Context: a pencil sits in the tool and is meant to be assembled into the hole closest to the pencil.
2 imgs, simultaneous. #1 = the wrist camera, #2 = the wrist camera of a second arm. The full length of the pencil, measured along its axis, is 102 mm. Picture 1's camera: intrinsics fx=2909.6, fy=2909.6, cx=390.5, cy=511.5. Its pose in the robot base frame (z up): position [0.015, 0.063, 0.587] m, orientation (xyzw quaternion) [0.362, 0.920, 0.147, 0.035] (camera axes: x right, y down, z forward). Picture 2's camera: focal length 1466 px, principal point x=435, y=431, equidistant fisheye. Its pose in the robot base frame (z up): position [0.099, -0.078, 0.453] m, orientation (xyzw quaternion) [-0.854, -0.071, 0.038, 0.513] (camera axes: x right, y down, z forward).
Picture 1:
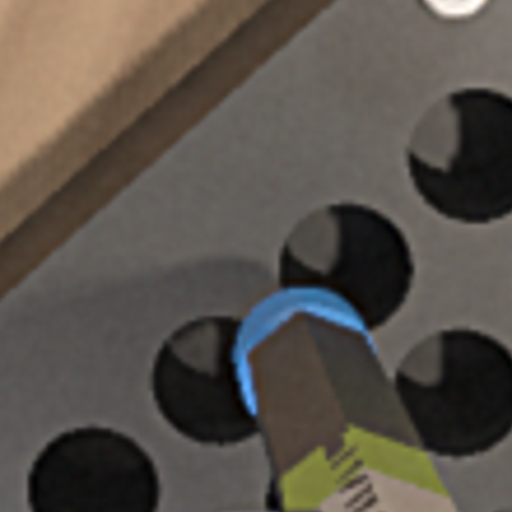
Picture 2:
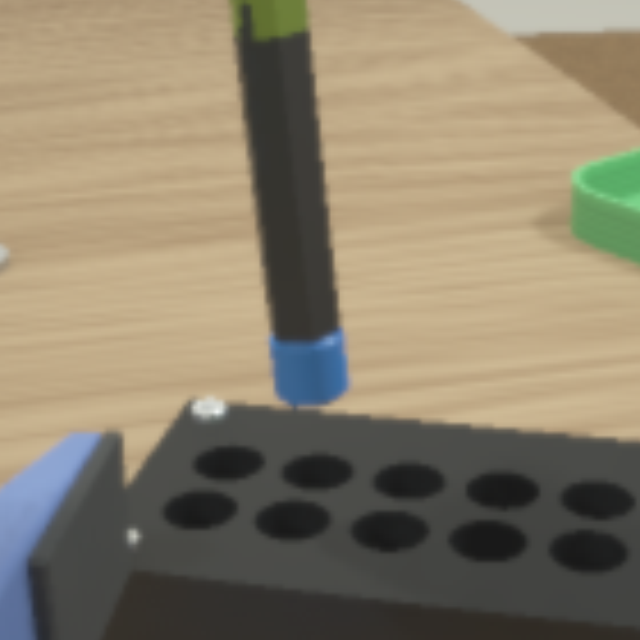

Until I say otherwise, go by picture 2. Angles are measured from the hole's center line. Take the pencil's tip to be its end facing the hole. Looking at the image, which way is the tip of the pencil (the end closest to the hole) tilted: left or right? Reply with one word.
right

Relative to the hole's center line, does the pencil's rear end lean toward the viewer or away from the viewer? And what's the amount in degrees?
1° away

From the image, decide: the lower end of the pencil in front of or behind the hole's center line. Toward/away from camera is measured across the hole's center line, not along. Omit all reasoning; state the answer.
In front
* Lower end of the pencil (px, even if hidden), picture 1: x=301, y=351
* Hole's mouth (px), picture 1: x=345, y=269
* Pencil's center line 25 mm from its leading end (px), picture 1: x=325, y=415
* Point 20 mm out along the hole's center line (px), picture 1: x=352, y=323
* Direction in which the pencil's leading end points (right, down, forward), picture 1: [-0.10, -0.24, 0.97]
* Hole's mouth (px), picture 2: x=293, y=520
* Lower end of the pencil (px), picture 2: x=313, y=394
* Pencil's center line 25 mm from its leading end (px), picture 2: x=293, y=230
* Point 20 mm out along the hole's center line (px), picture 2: x=287, y=403
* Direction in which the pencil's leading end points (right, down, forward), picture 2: [0.07, 0.88, 0.46]
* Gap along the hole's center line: 22.5 mm
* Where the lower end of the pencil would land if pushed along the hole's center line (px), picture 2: x=317, y=527
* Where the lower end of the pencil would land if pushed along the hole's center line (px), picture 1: x=298, y=289

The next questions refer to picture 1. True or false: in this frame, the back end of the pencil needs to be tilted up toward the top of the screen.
False

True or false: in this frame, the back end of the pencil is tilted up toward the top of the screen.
True
